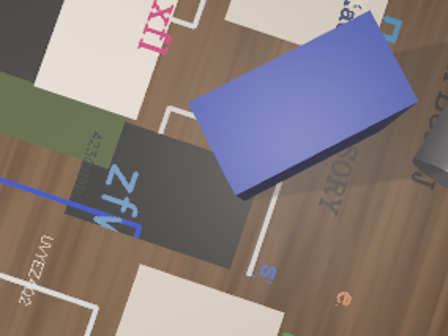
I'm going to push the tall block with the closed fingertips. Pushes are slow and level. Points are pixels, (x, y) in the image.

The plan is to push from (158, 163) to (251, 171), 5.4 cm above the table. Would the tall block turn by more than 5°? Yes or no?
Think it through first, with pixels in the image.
In the image, it goes mostly right.
The center of mass is at (298, 118). Projected to the push's height, it's at (300, 110).
The push's line passes below the center of mass.
Pushing right, below the center of mass, turns it counterclockwise.
Answer: Yes
